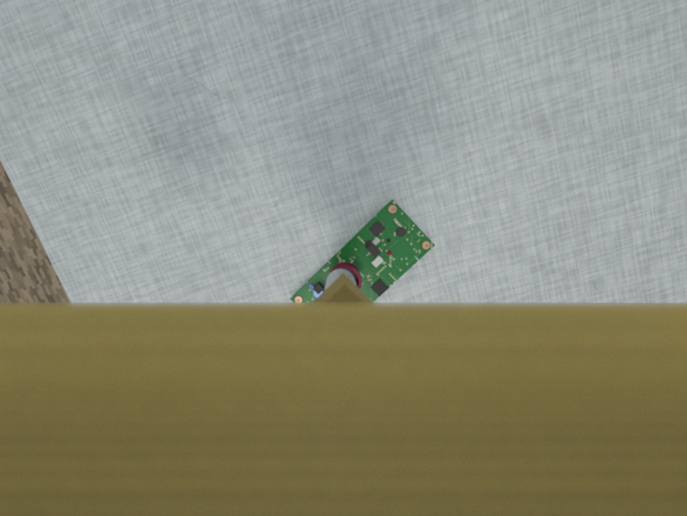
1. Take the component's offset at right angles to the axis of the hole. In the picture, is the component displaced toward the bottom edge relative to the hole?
No
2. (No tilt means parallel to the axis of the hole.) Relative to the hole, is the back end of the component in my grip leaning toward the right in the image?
Yes
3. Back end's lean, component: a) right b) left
a
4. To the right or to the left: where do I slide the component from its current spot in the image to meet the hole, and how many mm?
To the right, 2.8 mm
